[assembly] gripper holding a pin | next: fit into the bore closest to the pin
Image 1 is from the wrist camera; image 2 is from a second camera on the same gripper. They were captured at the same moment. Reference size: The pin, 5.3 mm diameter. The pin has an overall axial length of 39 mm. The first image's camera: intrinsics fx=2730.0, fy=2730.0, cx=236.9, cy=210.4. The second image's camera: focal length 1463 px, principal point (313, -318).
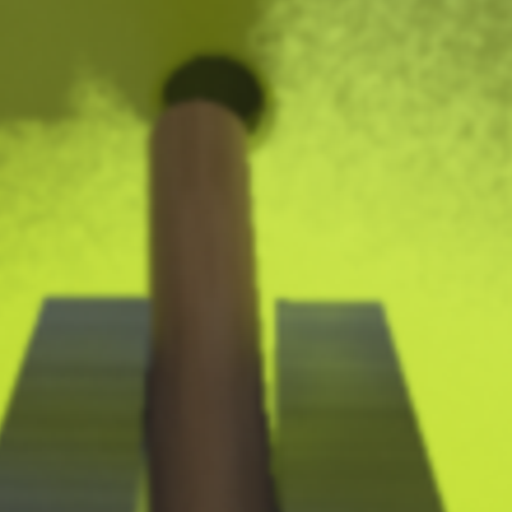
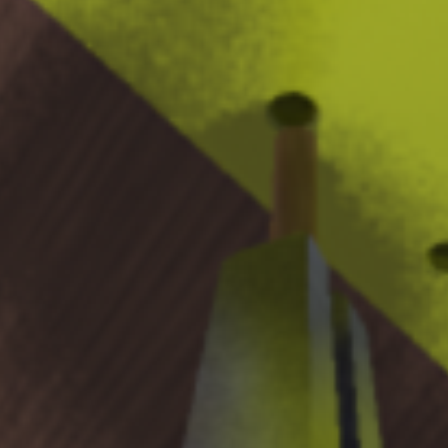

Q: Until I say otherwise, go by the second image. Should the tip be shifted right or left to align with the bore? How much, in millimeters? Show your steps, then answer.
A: Tip at (296, 143), bore at (293, 113)
Gap along the axis ≈ 4.5 mm
Pushed straight in, it lands at (297, 117)
Its miss has a component of 3.8 px right
Scale that way ≈ 8.19 px/mm
Offset = 3.8 / 8.19 = 0.5 mm
Answer: Left, 0.5 mm
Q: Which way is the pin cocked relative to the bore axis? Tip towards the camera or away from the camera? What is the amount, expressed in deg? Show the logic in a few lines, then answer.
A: If it were straight, the pin would be seen about 43° from end-on
It's seen about 41° from end-on
Its rear end leans 43 - 41 = 2° towards the camera, so its tip points away from the camera
Answer: Away, 2 degrees
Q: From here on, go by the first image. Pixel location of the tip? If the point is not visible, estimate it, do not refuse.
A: (197, 147)
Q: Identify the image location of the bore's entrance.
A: (212, 108)
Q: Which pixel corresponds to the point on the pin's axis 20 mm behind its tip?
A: (205, 345)
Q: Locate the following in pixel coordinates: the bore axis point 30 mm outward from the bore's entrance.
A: (206, 397)
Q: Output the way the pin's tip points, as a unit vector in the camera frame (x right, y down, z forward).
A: [-0.03, -0.47, 0.88]
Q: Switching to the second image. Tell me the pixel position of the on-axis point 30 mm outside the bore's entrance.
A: (286, 314)
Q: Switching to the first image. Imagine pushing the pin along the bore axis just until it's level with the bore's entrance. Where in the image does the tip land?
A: (198, 110)
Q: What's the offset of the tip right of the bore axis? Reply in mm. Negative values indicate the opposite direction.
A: -0.7
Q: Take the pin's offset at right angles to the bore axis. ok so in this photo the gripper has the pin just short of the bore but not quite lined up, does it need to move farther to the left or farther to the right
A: farther to the right
